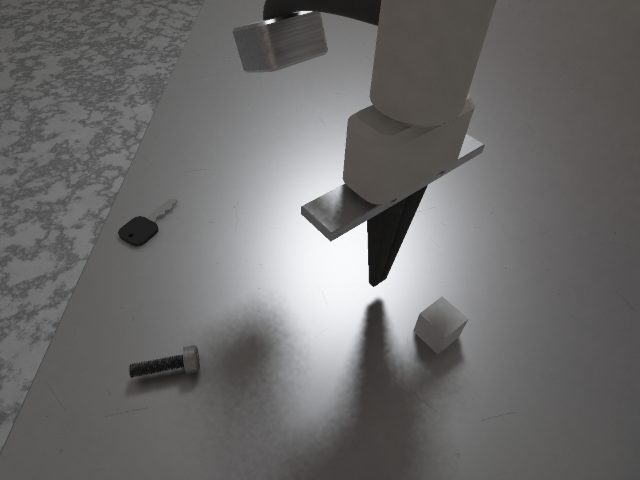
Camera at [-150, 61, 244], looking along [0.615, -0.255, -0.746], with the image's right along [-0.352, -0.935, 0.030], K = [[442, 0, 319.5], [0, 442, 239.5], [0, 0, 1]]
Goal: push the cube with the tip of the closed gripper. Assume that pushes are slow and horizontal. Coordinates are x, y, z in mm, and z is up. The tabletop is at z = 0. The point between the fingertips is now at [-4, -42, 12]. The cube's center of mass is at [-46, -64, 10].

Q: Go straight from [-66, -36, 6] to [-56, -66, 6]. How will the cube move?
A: It slides, and turns counterclockwise by about 50° (seen from above).
